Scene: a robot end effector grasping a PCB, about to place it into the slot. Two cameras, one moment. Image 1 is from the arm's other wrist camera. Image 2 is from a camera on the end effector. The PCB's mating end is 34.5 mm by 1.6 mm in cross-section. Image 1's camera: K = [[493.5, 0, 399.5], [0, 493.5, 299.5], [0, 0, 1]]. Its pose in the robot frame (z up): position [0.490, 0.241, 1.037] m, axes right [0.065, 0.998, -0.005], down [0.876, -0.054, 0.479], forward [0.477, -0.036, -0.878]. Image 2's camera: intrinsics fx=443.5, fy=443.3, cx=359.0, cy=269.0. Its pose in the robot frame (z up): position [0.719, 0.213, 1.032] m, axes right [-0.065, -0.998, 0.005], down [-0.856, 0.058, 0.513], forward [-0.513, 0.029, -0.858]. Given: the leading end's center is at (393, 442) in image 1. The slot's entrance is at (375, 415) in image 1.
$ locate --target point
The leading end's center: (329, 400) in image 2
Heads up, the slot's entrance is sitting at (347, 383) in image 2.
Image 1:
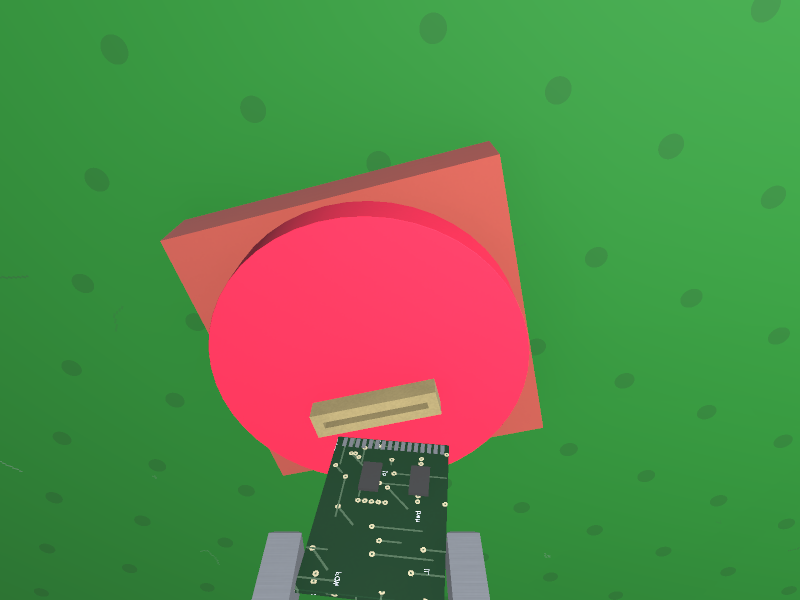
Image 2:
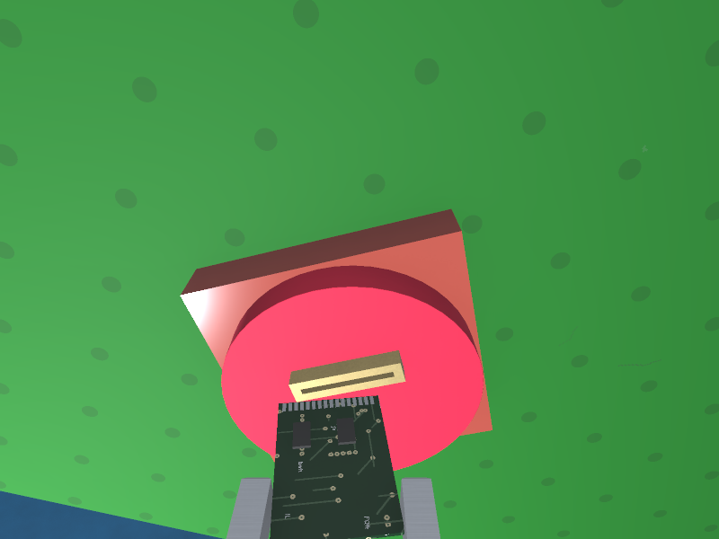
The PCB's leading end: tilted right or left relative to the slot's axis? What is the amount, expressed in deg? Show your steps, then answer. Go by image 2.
Leading end at (329, 400)
30 mm back along its center line: (334, 477)
If it were straight, that would be at (323, 480)
The difference has a component of 10.6 px right
At about 3.46 px/mm, that's 10.6 / 3.46 = 3.1 mm
Its tail end leans asin(3.1 / 30) = 6° that way, so its leading end points left
=> Left, 6°
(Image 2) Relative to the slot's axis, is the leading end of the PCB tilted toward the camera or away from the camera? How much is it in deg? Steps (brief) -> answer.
If it were straight, the PCB would be seen about 47° from end-on
It's seen about 46° from end-on
Its tail end leans 47 - 46 = 1° toward the camera, so its leading end points away from the camera
=> Away, 1°
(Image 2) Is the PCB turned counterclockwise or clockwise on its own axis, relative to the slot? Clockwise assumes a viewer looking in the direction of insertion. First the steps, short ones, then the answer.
Across its leading end, its midline runs from (278, 404) to (378, 396)
Matched to the slot, that would run from (281, 413) to (376, 387)
So it's rolled about 15° clockwise
=> Clockwise
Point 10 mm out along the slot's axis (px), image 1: (373, 437)
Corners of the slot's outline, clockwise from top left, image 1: (322, 422), (427, 402), (428, 408), (325, 428)
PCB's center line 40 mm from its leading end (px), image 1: (373, 565)
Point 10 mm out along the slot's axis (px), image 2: (346, 404)
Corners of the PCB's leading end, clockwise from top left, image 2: (278, 403), (378, 394), (378, 398), (279, 406)
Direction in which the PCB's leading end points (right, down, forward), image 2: [-0.11, -0.49, 0.87]
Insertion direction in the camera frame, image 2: [-0.01, -0.51, 0.86]
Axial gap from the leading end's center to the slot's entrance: 10.0 mm
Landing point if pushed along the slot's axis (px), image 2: (330, 379)
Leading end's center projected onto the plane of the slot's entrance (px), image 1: (393, 419)
